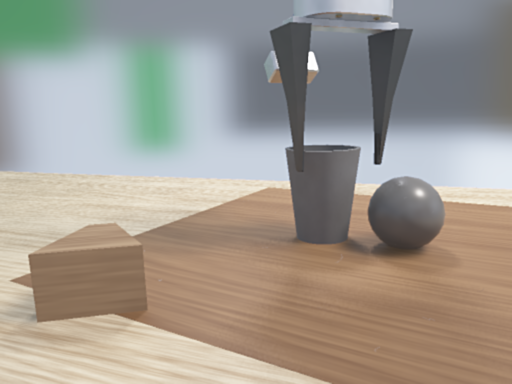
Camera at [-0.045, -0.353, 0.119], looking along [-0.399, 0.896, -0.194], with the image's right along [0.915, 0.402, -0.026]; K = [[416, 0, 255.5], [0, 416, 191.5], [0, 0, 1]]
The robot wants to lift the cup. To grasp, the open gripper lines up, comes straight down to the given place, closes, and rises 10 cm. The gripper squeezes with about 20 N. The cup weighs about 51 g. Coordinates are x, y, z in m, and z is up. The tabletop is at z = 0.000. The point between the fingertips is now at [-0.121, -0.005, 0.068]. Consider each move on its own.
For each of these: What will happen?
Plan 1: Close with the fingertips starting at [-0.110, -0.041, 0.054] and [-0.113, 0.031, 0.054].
A finger hits the cup on the way in.
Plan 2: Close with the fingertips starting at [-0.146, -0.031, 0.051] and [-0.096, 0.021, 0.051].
It slips out as the fingers close.
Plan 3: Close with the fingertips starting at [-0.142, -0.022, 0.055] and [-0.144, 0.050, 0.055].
It's held firmly, and lifts cleanly.
